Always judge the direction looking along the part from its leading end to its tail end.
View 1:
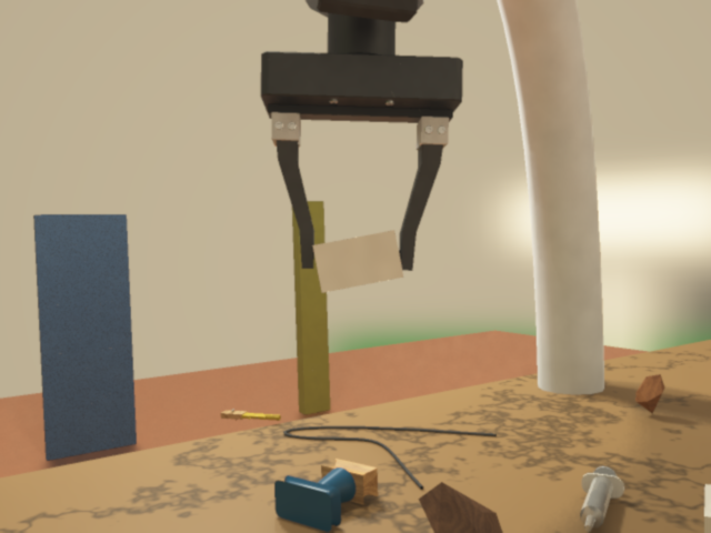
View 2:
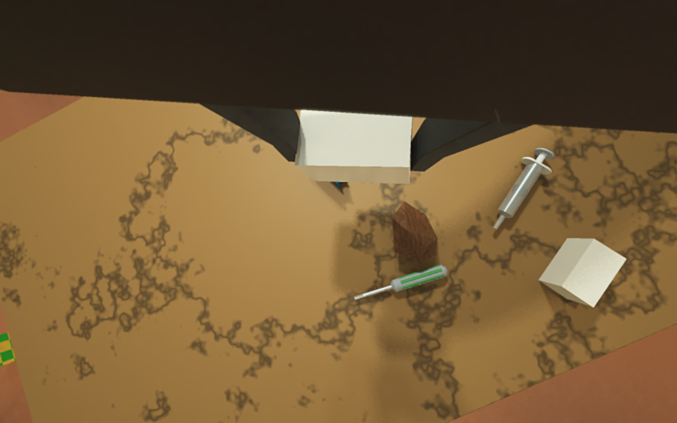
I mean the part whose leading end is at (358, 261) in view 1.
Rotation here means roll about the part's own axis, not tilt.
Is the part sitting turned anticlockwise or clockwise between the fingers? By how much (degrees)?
anticlockwise, 12°
